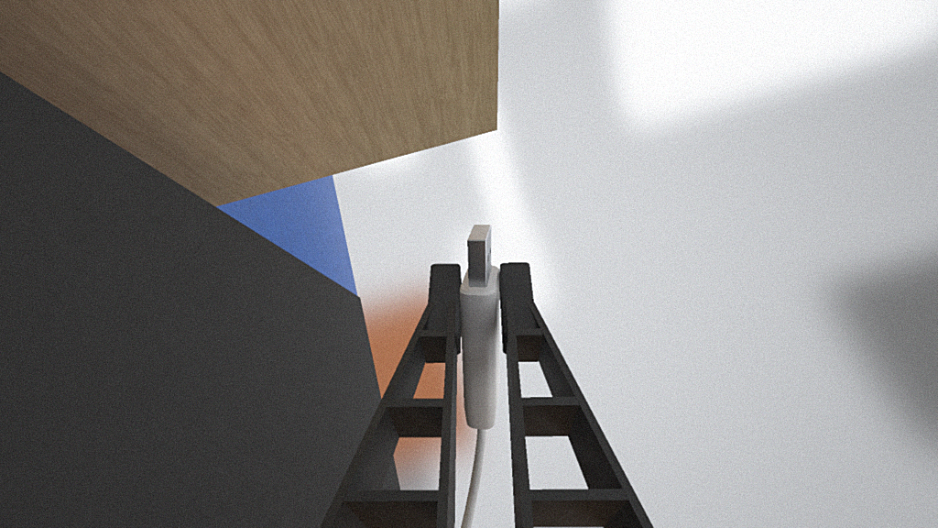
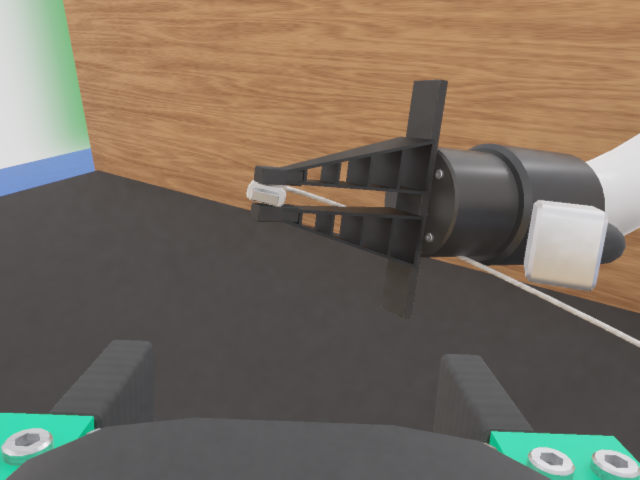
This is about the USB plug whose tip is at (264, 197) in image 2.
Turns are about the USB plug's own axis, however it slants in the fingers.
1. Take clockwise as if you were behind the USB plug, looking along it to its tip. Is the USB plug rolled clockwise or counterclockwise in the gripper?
Counterclockwise
